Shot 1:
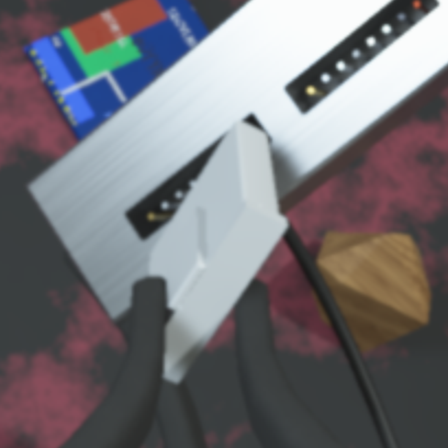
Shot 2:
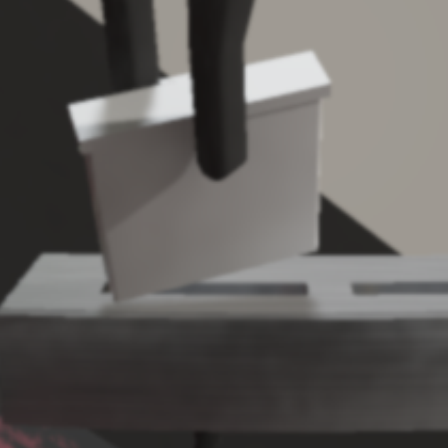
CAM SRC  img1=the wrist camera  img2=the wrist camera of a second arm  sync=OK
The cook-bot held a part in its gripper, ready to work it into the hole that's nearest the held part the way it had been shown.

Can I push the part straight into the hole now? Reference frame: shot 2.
No. Swing the part's tail end 2° to the right and 34° further from the camera, pivoting on its leading end. Twist it 19° clockwise, as seen from its tail end. Shift the part 1.0 mm to the left and 4.4 mm further from the camera. Then guide it straight in.
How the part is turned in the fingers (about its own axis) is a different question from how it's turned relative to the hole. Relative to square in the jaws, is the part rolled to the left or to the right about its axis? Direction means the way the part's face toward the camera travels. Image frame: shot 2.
Left
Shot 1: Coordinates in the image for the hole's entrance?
[196, 177]
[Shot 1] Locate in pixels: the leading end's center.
[207, 196]
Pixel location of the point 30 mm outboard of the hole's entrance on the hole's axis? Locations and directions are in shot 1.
[114, 178]
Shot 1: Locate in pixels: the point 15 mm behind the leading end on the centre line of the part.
[208, 246]
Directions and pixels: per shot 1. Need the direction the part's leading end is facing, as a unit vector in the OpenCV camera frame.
[0.01, -0.34, 0.94]
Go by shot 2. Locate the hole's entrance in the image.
[204, 288]
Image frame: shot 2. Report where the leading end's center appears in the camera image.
[211, 262]
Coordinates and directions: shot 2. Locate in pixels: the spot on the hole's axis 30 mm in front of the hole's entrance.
[202, 62]
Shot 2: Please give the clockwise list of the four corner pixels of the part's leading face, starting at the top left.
[104, 272], [303, 222], [318, 251], [114, 304]
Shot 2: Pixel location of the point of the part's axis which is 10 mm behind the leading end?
[208, 209]
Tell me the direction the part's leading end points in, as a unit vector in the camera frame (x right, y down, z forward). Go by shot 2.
[0.00, 0.76, 0.65]
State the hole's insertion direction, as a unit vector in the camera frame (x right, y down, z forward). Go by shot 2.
[0.00, 0.99, 0.11]
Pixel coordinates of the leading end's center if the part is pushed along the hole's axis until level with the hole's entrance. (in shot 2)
[212, 298]
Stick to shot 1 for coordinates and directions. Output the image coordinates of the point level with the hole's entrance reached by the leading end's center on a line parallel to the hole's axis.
[218, 195]
